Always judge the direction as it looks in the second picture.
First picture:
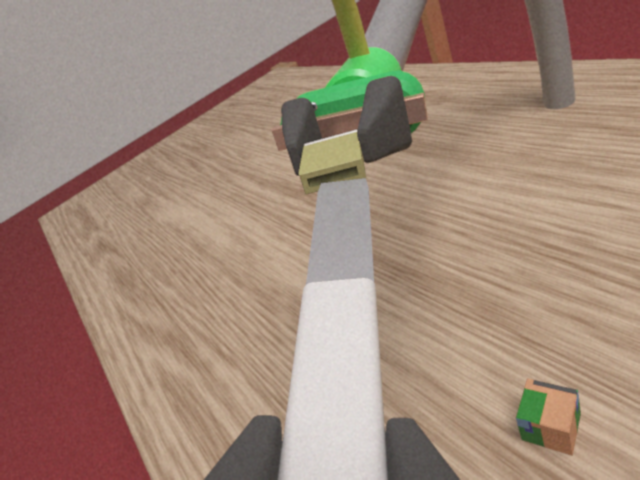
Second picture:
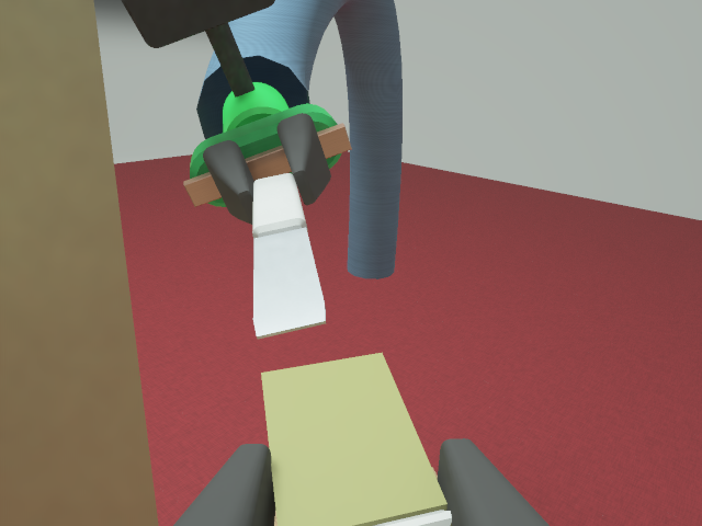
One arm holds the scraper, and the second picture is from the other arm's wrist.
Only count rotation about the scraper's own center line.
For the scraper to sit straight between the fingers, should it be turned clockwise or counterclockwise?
counterclockwise
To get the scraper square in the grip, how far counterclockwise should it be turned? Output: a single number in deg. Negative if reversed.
8
